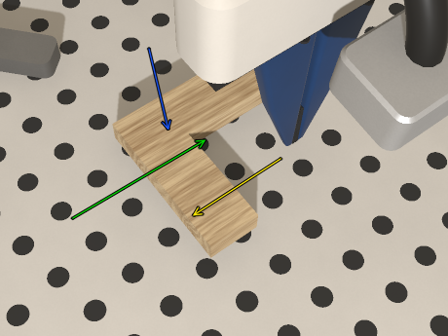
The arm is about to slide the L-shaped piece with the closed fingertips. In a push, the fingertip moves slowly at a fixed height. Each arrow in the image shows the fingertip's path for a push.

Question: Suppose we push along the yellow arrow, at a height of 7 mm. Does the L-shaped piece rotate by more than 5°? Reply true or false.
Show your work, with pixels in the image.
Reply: The push goes from (280, 158) to (193, 214).
In the image, it goes mostly left.
The center of mass is at (195, 144).
The push's line passes below the center of mass.
Pushing left, below the center of mass, turns it clockwise.
Answer: true
